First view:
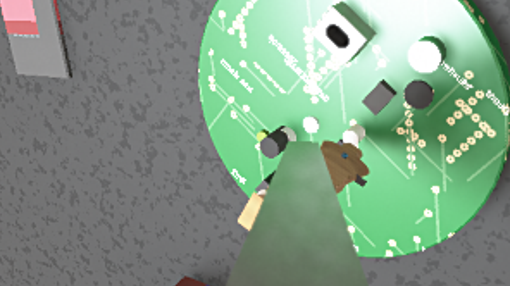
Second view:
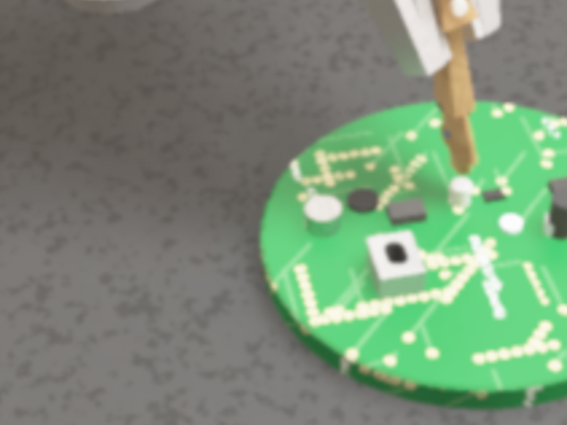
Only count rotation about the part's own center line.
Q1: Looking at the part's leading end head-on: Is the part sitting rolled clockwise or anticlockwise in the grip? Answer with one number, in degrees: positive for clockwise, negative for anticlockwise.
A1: -24

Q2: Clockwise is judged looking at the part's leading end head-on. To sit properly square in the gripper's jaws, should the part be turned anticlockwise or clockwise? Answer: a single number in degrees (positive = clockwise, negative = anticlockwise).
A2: 24
